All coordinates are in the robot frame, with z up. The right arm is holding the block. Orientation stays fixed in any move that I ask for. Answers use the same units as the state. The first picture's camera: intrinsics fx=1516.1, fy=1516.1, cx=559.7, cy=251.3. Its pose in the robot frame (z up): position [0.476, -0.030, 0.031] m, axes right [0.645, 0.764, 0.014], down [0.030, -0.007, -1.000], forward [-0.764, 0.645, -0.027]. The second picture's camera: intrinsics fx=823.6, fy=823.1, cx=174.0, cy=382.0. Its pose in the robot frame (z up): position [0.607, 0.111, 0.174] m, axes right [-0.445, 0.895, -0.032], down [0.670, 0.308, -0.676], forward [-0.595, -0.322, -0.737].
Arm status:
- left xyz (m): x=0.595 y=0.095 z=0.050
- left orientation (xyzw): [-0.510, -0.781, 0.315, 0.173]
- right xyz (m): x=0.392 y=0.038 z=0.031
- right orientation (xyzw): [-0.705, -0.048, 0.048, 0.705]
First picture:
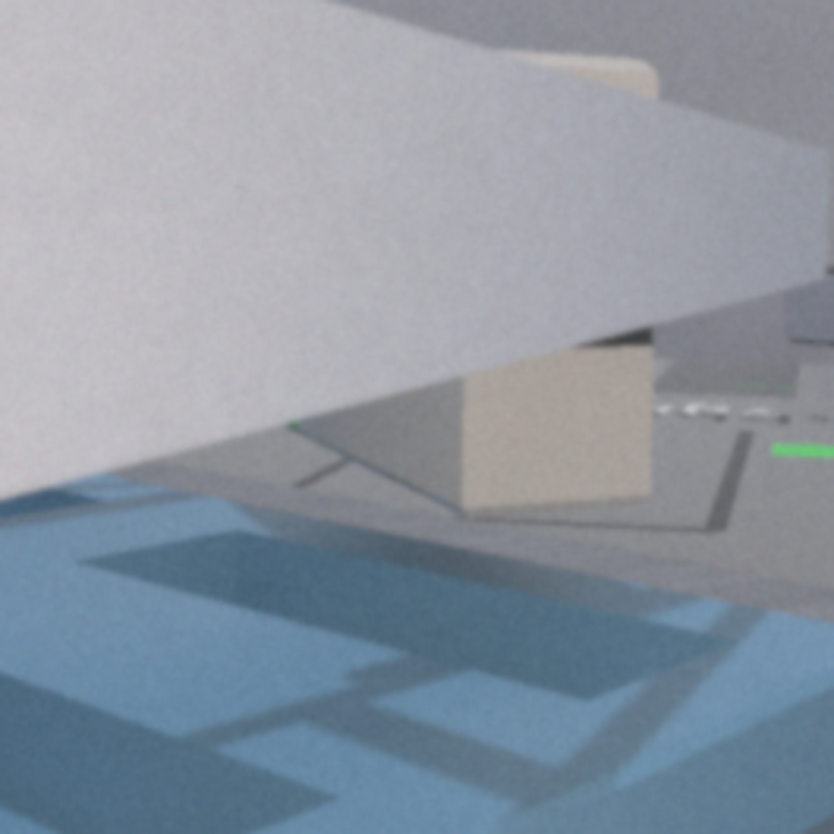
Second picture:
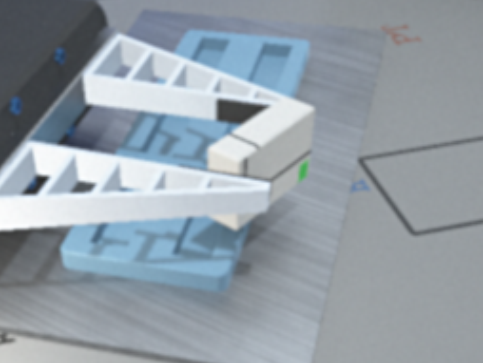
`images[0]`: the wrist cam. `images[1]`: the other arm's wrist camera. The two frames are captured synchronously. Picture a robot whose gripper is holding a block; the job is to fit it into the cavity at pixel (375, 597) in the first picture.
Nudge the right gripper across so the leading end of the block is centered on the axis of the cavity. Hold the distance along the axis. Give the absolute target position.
x=0.405 y=0.025 z=0.031
